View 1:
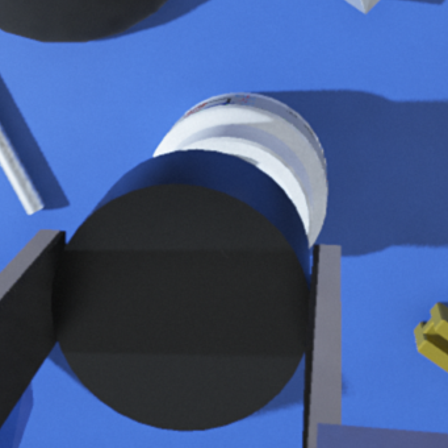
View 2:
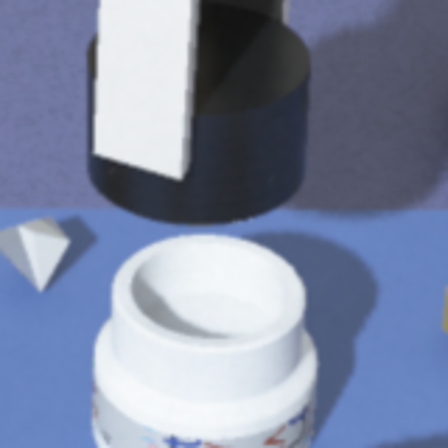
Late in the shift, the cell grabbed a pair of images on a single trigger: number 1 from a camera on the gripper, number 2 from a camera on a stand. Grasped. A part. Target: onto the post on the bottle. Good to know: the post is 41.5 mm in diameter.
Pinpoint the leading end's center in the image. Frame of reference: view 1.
(198, 257)

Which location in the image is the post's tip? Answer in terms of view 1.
(227, 220)

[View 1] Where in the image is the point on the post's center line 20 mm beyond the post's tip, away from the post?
(216, 251)

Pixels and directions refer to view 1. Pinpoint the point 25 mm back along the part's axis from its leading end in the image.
(181, 307)

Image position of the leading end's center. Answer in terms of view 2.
(195, 166)

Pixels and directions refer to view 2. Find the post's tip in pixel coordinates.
(209, 289)

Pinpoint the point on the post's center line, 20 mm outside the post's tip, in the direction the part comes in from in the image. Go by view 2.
(213, 214)

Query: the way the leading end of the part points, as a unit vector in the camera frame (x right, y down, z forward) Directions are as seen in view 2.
[0.02, 0.86, 0.51]

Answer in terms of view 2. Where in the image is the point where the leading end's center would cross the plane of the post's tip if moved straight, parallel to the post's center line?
(189, 290)

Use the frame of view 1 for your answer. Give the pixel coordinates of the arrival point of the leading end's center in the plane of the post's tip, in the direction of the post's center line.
(218, 205)

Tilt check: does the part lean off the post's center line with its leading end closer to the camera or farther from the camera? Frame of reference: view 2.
closer

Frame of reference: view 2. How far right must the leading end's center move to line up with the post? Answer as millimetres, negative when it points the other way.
+4.2

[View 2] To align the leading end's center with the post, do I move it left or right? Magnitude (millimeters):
right, 4.2 mm

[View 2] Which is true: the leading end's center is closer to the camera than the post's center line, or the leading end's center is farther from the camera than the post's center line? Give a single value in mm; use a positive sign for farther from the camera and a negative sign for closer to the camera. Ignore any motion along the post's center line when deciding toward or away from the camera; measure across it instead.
-0.6

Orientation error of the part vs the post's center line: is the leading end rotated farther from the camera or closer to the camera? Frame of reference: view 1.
farther
